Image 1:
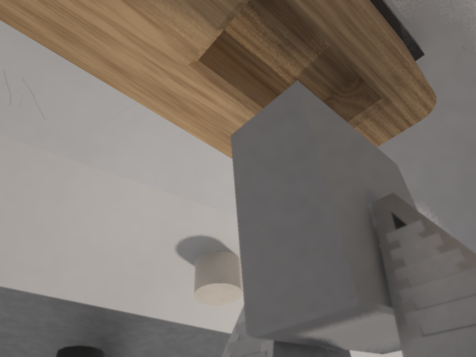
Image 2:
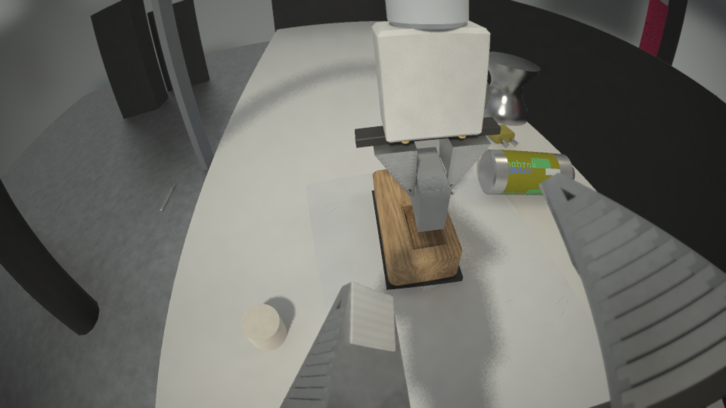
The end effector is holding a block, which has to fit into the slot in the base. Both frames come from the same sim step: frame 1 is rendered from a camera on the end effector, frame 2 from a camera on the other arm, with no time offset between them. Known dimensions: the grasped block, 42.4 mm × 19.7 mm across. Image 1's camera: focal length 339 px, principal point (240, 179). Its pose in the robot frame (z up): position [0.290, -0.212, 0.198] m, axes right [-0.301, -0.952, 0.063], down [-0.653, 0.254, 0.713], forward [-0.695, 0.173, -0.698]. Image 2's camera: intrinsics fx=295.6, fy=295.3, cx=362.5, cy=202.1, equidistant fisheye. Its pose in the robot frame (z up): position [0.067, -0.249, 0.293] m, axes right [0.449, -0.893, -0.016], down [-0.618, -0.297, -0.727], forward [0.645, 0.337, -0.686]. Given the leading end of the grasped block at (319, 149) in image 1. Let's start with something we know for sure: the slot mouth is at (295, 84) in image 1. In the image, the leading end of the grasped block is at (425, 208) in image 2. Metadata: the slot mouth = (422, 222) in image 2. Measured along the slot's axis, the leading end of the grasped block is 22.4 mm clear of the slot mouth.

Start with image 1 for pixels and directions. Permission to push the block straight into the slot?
Not yet. Swing the block's tail end 3 degrees left and 5 degrees toward the camera, pivoting on its leading end. Shift the block 3 mm left and 5 mm toward the camera. Then slide it straight in.

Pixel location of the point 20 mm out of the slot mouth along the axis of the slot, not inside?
(303, 131)

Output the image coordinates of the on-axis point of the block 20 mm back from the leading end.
(340, 219)

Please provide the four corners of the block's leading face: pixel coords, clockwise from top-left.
(234, 133), (296, 82), (392, 162), (335, 193)

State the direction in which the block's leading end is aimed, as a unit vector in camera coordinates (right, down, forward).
[-0.08, -0.80, 0.59]

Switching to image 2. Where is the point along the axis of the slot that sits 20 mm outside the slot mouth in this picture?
(423, 205)

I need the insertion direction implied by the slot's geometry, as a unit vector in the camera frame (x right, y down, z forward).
[0.11, 0.72, 0.69]

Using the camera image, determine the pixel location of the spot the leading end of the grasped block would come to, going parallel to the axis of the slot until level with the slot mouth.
(424, 227)

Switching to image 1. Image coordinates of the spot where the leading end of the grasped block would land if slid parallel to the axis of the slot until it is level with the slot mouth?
(308, 94)
